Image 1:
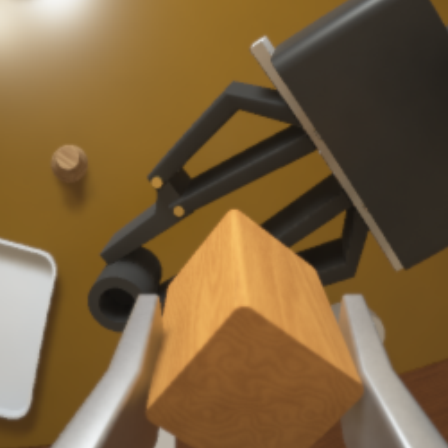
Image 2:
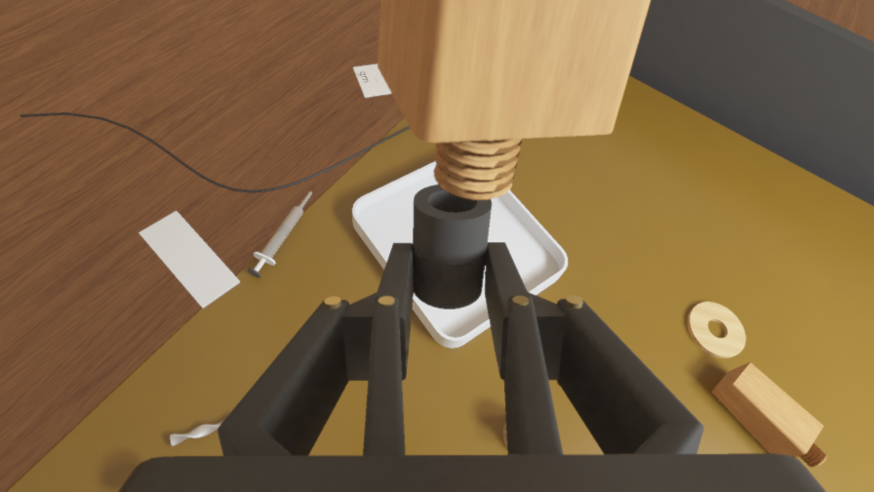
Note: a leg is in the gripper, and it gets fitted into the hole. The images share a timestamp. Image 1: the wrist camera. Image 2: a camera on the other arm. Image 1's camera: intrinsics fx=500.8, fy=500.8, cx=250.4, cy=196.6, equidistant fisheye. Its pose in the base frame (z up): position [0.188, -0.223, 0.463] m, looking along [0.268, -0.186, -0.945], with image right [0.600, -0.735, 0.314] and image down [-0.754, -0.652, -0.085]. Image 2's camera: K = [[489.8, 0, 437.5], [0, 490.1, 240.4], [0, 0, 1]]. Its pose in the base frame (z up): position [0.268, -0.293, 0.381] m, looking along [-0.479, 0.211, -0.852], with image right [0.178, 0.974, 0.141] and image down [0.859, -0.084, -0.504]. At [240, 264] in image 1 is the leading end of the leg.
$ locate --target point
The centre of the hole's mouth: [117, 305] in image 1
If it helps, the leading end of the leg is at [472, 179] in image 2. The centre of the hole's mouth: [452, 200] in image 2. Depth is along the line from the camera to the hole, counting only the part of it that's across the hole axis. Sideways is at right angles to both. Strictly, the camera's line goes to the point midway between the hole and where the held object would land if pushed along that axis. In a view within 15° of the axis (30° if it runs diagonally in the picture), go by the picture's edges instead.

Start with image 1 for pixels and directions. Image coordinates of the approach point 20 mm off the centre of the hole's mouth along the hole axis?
[105, 328]
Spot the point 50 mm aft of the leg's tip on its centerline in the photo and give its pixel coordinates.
[247, 330]
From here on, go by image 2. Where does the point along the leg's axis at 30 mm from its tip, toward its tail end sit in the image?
[498, 14]
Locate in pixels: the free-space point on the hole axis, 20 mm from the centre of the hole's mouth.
[456, 146]
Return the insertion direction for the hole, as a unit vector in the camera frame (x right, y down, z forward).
[-0.04, 0.85, 0.53]
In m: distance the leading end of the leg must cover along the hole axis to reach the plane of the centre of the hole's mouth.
0.0393 m
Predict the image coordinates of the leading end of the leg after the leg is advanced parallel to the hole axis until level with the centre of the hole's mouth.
[459, 330]
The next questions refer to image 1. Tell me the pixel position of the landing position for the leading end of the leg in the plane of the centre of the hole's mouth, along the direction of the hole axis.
[242, 225]
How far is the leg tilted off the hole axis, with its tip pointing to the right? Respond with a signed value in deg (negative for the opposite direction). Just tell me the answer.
-0.8
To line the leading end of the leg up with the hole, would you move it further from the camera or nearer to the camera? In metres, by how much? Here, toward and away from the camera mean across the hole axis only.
further, 0.0541 m
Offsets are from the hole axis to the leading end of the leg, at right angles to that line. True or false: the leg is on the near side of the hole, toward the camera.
True
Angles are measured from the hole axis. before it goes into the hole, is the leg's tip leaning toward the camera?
no
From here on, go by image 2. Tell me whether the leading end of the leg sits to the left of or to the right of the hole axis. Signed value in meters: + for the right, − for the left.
+0.0046
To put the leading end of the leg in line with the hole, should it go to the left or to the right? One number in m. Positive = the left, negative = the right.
+0.0046
